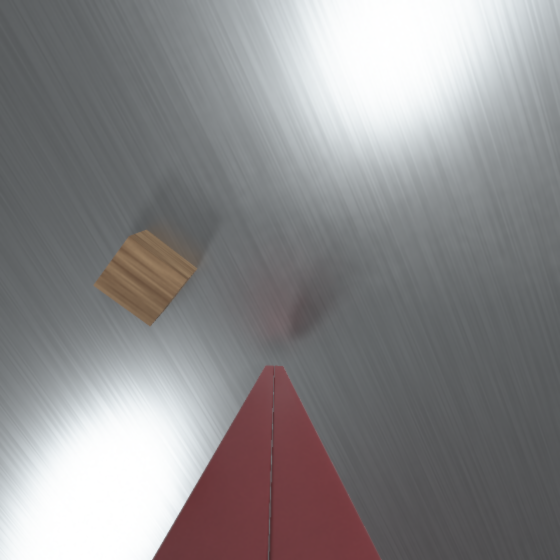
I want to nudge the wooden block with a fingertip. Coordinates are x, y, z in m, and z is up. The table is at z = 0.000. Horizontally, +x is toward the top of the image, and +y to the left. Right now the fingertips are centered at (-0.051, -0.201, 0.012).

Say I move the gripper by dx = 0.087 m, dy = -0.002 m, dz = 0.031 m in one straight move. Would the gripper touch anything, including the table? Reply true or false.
false
